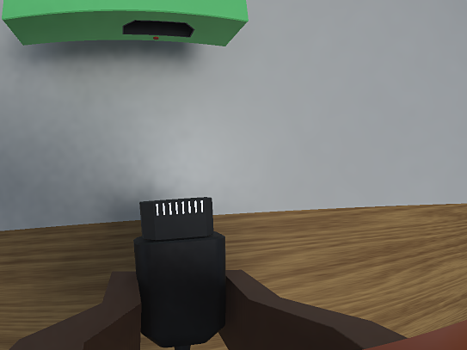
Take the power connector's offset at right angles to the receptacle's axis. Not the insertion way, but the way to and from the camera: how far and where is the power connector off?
2.3 mm too close to the camera
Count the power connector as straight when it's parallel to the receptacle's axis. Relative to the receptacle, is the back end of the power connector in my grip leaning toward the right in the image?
Yes
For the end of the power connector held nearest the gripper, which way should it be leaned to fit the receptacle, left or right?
left
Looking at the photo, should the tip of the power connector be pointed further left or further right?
It should be pointed further right.
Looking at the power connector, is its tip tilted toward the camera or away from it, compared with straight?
away
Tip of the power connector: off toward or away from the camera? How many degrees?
Away, 2°
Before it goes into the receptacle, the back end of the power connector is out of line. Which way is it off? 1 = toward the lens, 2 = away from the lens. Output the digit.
1
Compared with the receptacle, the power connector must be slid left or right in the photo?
Left
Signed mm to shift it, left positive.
5.3 mm
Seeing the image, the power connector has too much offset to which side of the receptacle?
The right
